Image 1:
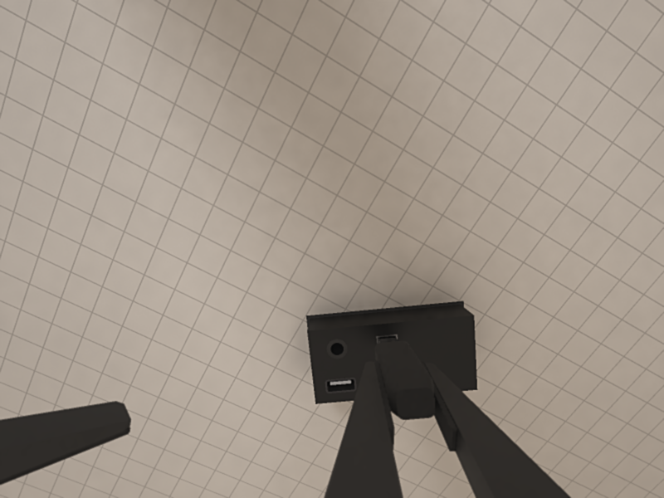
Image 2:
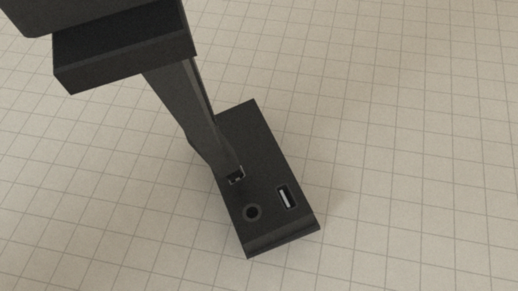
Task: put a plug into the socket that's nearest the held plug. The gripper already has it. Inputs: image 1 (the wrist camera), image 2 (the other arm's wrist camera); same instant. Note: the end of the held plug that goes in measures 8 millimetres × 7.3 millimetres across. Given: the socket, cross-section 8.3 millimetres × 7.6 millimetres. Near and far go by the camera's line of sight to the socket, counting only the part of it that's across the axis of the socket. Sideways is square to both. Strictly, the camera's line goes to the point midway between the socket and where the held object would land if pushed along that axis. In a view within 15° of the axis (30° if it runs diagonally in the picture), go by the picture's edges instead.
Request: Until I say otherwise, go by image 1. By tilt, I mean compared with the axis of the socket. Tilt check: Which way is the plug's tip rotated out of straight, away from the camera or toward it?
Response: The tip is rotated 7° away from the camera.
